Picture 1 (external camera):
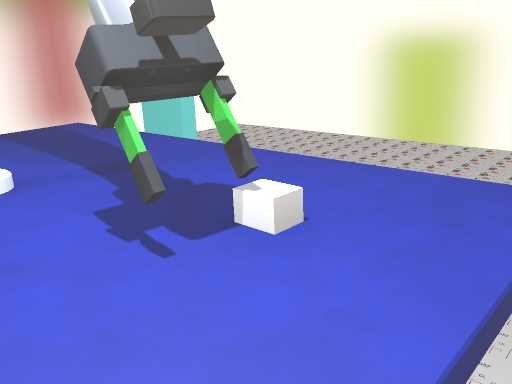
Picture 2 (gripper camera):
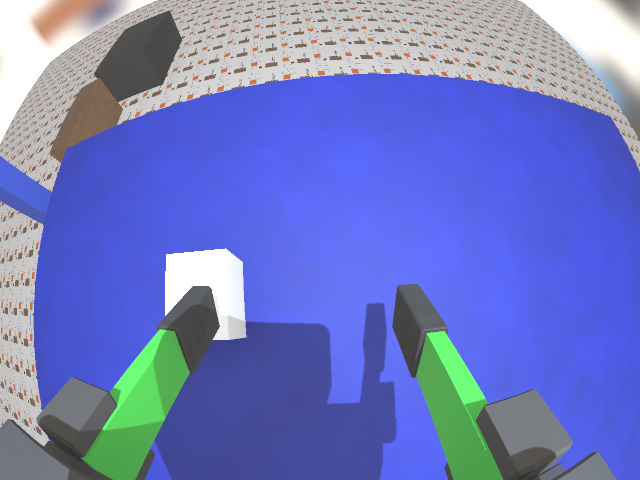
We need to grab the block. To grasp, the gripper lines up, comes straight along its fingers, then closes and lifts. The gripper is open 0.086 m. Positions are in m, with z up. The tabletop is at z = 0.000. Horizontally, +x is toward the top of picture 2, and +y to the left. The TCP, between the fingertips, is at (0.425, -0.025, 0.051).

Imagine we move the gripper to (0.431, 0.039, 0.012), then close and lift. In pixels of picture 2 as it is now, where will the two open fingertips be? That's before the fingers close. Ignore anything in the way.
(157, 296) and (274, 301)

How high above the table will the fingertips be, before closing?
0.012 m

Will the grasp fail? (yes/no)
no

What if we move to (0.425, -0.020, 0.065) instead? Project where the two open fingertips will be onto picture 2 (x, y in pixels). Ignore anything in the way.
(194, 304) and (391, 305)
